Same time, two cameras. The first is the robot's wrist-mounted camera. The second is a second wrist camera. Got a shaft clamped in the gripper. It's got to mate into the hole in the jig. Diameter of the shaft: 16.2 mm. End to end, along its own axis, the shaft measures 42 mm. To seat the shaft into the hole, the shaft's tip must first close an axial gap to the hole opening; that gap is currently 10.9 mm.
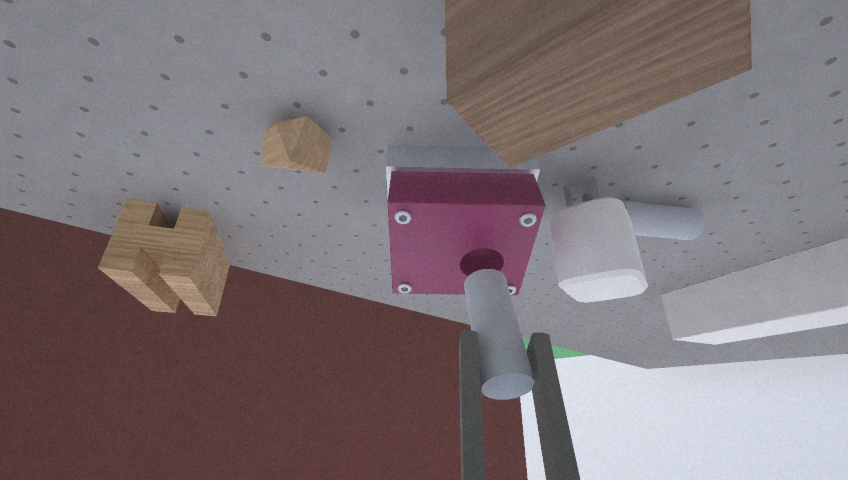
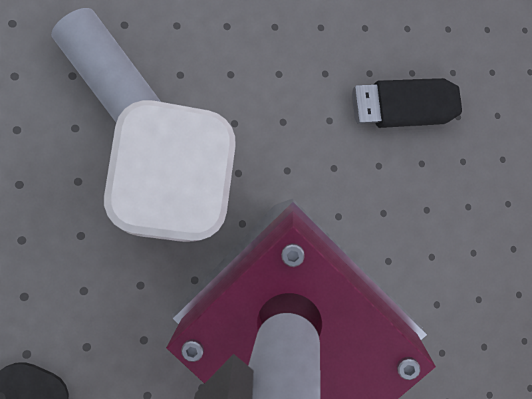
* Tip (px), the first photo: (485, 283)
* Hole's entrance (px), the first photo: (481, 264)
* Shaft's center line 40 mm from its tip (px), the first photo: (506, 381)
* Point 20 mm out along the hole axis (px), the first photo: (487, 303)
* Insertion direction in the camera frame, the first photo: [0.00, -0.68, 0.74]
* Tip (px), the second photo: (287, 343)
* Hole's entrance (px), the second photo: (289, 324)
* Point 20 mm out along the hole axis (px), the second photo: (289, 359)
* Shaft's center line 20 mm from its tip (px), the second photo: (282, 384)
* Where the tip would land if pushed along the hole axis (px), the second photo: (288, 325)
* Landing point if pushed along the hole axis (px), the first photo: (481, 263)
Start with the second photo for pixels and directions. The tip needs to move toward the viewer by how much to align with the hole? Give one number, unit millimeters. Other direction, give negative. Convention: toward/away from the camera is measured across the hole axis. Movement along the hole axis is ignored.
0.4
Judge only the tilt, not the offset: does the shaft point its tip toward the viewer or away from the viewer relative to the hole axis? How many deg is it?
Away, 1 deg
